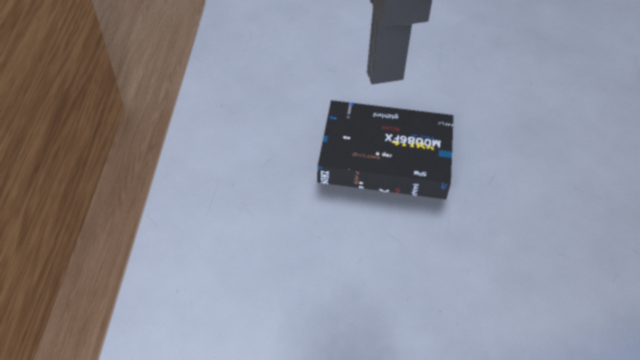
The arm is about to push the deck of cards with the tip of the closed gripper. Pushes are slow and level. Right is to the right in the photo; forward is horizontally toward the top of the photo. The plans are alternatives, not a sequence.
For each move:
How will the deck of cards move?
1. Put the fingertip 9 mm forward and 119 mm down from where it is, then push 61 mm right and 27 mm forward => It slides, and turns counterclockwise by about 15° (seen from above).
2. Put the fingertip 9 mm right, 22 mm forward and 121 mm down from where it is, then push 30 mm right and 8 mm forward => It slides, and turns counterclockwise by about 10° (seen from above).
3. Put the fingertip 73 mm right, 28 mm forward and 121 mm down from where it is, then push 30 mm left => It slides, and turns clockwise by about 15° (seen from above).
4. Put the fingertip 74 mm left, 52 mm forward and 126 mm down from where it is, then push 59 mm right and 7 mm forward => It slides along with almost no turn.
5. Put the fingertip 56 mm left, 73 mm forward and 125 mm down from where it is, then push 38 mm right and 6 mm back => It slides along with almost no turn.
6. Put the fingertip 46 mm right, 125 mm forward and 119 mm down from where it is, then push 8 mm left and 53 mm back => It slides, and turns clockwise by about 15° (seen from above).
